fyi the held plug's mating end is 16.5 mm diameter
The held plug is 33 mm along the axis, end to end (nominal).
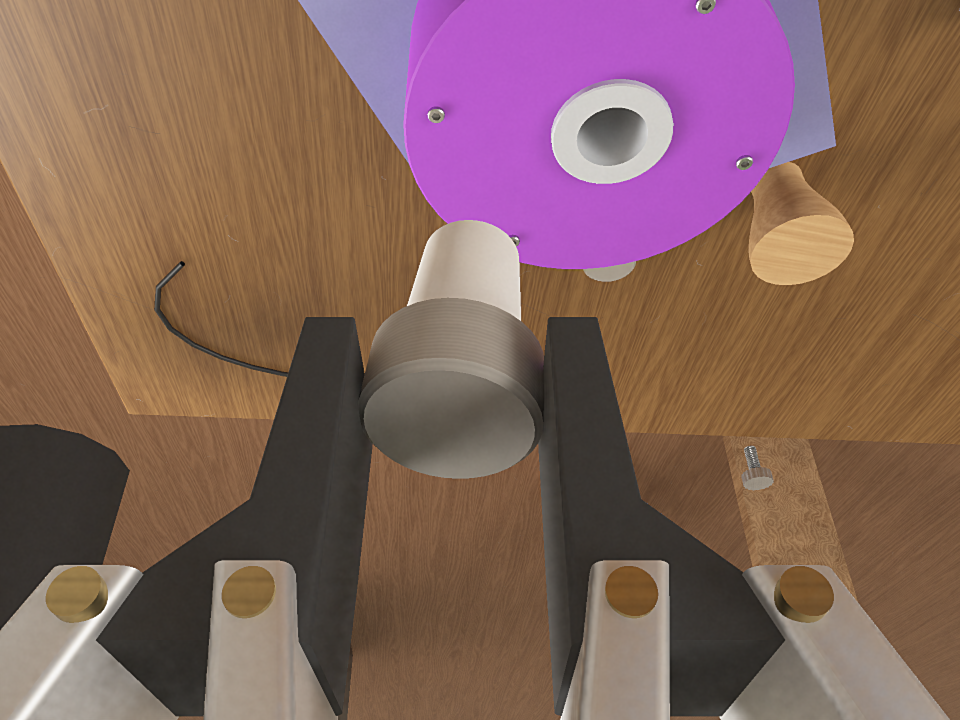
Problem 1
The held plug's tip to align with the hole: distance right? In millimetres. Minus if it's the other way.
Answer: 28
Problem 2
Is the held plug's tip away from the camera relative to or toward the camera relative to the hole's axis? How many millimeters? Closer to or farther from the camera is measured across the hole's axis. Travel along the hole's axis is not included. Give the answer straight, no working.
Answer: Toward, 39 mm
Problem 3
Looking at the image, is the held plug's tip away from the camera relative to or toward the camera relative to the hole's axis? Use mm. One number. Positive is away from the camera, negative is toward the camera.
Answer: -39
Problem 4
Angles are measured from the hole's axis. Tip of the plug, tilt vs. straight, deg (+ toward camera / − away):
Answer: -7°
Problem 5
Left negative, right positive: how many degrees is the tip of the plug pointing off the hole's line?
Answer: 4°
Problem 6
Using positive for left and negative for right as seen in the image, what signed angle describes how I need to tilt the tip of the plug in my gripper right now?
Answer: 4°
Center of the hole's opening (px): (612, 137)
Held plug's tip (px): (471, 258)
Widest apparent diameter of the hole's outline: 72 px
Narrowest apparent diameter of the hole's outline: 57 px
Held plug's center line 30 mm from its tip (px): (451, 410)
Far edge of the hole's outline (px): (613, 165)
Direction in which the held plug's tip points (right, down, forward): [0.08, -0.72, 0.69]
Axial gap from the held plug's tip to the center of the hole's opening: 75 mm
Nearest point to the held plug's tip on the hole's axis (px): (656, 387)
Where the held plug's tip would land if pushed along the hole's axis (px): (470, 2)
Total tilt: 8°
